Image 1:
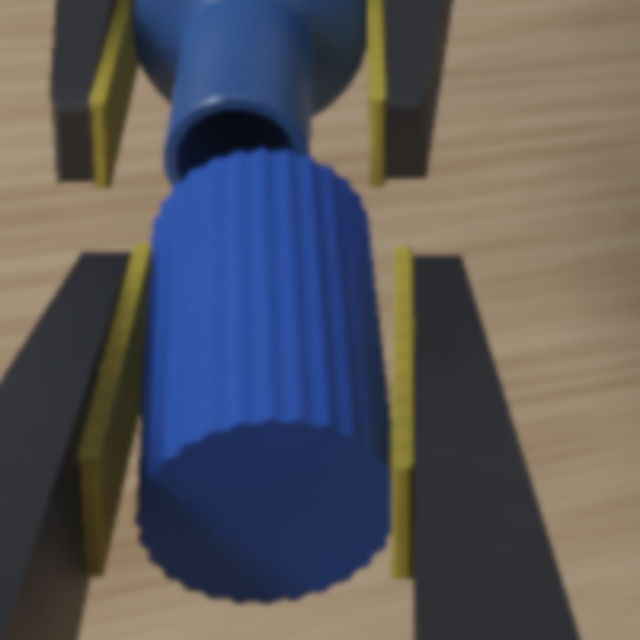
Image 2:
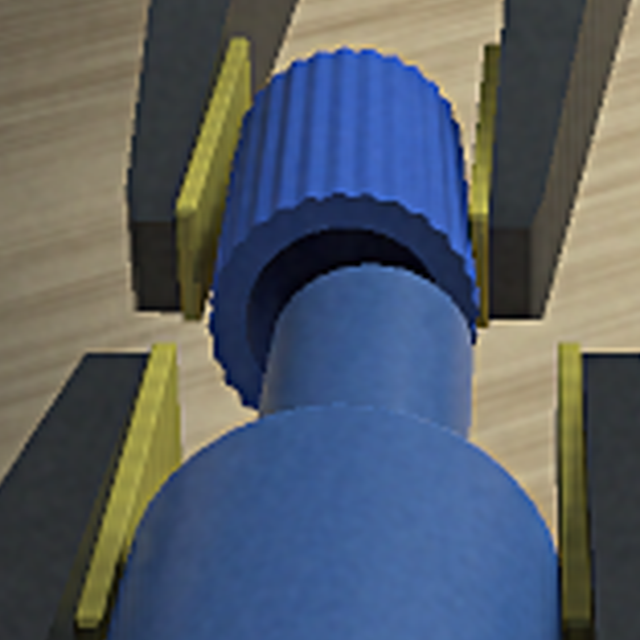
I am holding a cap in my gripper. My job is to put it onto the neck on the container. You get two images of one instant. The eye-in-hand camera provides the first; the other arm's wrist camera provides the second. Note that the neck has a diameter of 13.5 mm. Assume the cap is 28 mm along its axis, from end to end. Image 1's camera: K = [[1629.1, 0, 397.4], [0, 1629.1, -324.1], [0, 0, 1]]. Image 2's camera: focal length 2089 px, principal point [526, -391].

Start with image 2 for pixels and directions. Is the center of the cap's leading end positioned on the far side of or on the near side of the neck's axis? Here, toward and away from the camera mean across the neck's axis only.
far side

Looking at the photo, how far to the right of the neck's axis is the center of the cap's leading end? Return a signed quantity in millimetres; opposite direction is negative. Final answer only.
-2.2

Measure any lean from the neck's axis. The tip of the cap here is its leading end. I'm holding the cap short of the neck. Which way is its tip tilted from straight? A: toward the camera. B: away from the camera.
A

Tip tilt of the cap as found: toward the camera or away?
As found, the tip is tilted 7° toward the camera.

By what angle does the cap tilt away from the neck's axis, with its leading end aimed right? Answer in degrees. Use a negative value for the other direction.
3
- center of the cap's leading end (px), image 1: [261, 235]
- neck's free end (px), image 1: [236, 160]
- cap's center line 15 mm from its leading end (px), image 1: [264, 372]
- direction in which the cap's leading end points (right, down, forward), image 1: [-0.10, -0.41, 0.91]
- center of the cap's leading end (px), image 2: [344, 319]
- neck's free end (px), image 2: [372, 351]
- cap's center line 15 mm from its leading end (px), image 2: [347, 224]
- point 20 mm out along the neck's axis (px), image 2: [391, 192]
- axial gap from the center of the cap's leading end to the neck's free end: 7.4 mm
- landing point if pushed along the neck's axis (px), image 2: [334, 384]
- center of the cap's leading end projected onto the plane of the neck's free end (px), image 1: [265, 184]

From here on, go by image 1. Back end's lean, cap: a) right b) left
a
